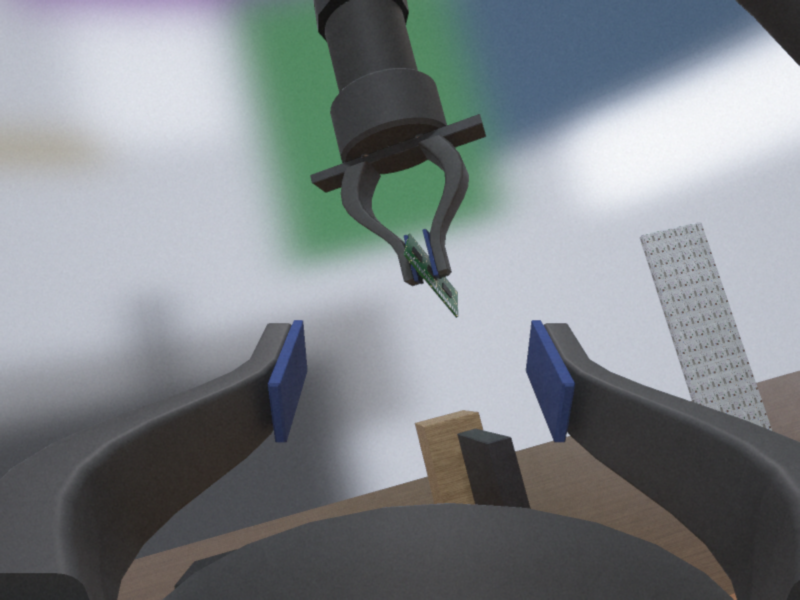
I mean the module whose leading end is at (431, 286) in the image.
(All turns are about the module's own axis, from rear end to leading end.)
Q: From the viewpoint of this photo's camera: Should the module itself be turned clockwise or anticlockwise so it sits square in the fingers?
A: clockwise

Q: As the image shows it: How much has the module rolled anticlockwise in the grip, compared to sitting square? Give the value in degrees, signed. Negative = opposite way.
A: +18
